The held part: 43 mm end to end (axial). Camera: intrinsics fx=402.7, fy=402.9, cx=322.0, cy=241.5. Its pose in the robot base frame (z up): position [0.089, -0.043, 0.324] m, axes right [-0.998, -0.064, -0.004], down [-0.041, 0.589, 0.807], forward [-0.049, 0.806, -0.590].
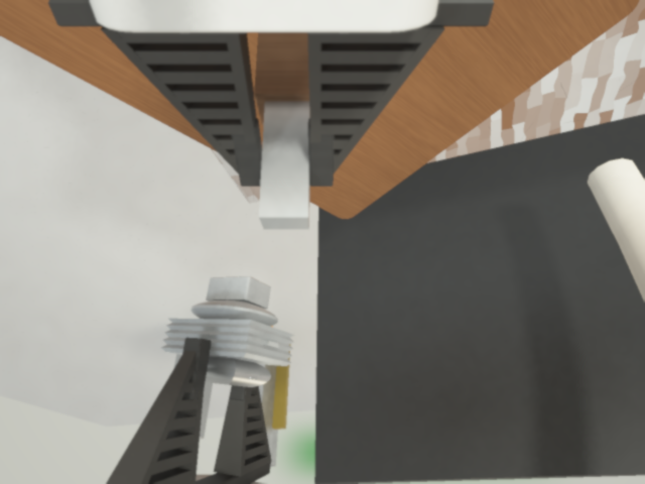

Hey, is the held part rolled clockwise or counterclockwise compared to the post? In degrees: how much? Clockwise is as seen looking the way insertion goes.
26 degrees counterclockwise
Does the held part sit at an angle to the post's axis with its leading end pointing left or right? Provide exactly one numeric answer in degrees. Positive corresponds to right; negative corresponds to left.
6
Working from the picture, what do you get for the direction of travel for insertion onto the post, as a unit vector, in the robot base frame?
[0.02, -0.31, -0.95]
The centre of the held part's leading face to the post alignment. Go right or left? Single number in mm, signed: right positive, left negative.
15.4
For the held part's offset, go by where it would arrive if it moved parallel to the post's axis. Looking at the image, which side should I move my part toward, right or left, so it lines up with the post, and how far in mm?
Right, 15.4 mm
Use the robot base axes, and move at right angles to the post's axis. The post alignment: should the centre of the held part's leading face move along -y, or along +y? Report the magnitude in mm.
49.3 mm -y
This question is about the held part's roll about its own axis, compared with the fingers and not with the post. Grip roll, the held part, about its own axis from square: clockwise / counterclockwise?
counterclockwise
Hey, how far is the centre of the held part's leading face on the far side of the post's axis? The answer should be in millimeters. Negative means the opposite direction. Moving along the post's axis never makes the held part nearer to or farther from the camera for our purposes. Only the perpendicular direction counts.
53.5
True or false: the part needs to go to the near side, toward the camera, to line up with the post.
True
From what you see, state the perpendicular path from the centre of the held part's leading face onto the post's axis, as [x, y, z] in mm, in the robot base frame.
[-20.7, -49.3, 15.5]
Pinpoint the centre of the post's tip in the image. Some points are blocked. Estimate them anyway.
[285, 223]
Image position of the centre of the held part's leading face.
[241, 282]
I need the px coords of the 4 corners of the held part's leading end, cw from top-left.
[208, 277], [249, 275], [272, 287], [233, 288]
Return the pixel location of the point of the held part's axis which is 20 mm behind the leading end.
[232, 327]
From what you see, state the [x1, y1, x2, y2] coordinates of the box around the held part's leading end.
[208, 275, 272, 288]
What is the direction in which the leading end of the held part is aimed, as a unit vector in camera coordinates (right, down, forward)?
[0.10, -0.93, 0.35]
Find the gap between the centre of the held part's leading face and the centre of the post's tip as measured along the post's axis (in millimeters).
8.8
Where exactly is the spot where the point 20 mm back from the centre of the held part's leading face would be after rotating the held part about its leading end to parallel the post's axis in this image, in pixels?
[238, 328]
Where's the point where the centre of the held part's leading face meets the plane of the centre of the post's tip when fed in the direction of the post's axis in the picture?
[242, 263]
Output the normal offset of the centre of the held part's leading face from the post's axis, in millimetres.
55.7
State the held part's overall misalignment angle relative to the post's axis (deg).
6
